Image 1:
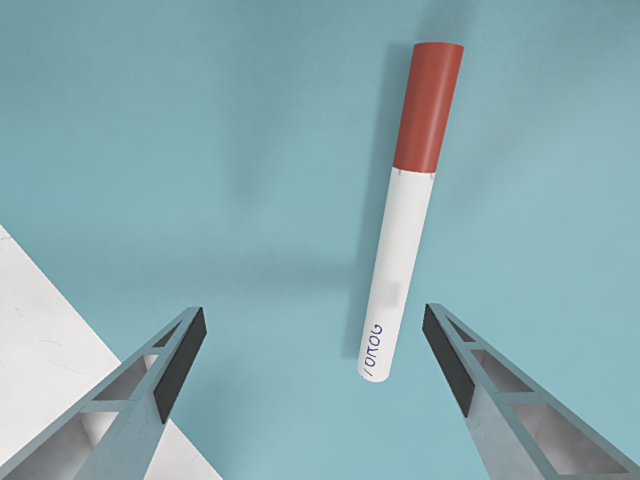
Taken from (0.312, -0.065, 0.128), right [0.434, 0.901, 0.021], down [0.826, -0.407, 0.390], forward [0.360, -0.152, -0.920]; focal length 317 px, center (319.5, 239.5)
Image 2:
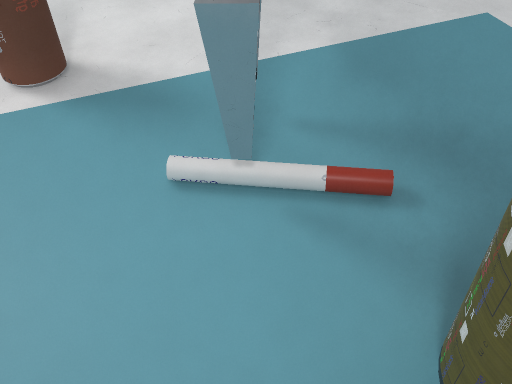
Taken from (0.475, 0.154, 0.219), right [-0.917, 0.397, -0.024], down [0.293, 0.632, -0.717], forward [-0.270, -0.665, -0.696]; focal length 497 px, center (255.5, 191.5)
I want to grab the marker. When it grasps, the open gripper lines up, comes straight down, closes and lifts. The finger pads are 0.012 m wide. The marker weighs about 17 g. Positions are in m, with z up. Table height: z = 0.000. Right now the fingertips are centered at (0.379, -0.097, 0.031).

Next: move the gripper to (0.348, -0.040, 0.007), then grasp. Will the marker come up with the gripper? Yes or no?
Yes

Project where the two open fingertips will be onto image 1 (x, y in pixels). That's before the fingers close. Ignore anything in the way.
(304, 165) and (518, 164)

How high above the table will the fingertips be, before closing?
0.007 m

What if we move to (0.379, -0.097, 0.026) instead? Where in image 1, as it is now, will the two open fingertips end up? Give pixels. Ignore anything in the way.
(208, 312) and (419, 308)
